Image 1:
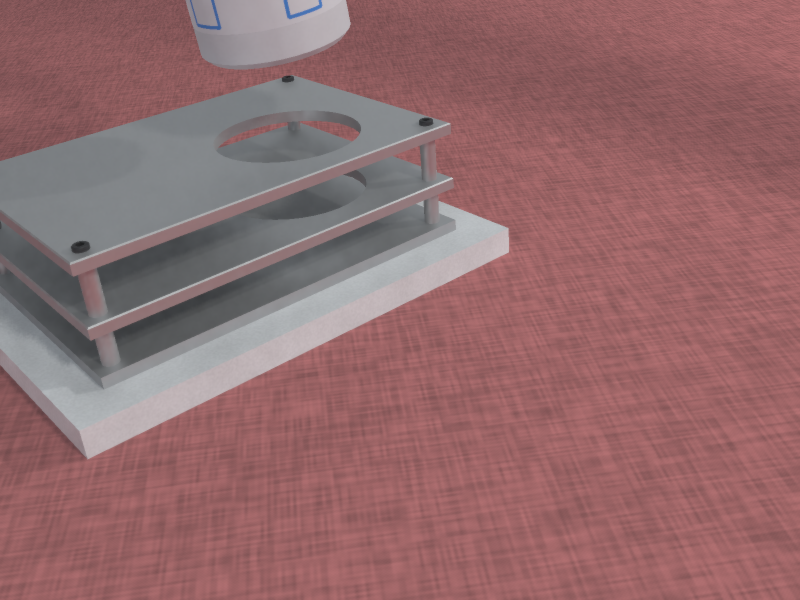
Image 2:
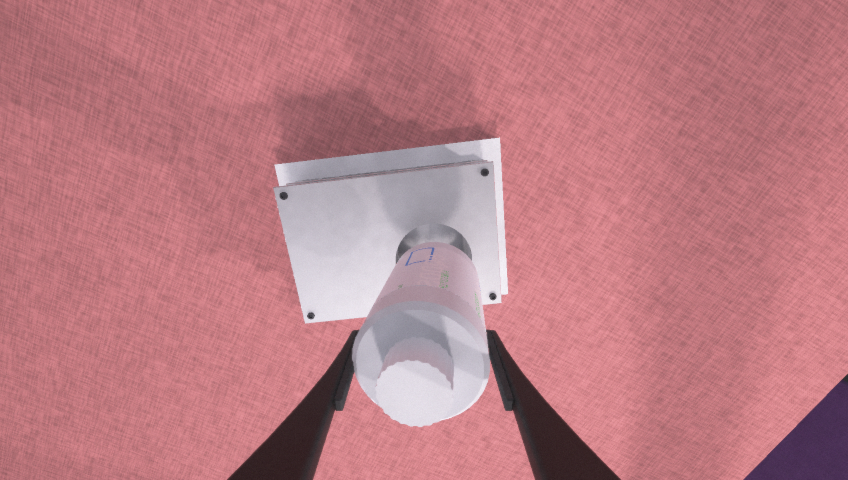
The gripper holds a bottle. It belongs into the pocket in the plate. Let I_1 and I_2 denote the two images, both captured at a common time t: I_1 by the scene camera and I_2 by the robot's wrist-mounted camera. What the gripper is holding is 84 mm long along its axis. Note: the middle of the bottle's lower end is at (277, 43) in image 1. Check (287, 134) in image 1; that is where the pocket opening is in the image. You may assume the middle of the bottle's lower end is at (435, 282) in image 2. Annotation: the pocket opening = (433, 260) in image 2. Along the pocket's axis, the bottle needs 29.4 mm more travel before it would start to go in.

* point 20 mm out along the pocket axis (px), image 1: (278, 73)
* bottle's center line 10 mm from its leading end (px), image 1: (269, 10)
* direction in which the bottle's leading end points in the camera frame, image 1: [0.16, 0.83, 0.53]
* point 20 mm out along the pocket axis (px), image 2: (434, 272)
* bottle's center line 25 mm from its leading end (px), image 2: (431, 303)
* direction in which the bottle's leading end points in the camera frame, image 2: [0.11, -0.26, 0.96]
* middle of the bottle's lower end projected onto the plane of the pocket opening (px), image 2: (433, 263)
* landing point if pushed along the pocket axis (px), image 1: (290, 136)
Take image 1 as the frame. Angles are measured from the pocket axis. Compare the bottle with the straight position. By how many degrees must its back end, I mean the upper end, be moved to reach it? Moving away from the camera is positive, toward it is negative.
+2°
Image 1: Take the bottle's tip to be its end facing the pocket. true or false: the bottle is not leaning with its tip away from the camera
false
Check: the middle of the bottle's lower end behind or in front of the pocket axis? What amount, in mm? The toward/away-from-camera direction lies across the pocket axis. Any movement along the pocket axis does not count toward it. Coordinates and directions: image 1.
1.6 mm in front
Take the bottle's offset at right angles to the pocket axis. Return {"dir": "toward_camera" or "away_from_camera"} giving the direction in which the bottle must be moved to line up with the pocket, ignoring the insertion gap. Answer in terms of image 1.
{"dir": "away_from_camera"}
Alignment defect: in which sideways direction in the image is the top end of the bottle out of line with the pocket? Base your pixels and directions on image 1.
Left
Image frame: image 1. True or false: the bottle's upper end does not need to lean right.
false
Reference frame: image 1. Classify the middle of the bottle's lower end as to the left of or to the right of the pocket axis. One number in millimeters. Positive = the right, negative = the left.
0.7
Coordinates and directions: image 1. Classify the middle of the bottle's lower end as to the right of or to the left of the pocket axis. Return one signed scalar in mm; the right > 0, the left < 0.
0.7
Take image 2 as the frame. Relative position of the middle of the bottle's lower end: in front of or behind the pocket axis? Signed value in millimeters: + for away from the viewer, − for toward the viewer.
1.7
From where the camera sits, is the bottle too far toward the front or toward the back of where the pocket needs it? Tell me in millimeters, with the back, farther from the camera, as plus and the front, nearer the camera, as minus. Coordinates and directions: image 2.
+1.7 mm
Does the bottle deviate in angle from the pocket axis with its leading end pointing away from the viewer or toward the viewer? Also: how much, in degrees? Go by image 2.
1 degree away
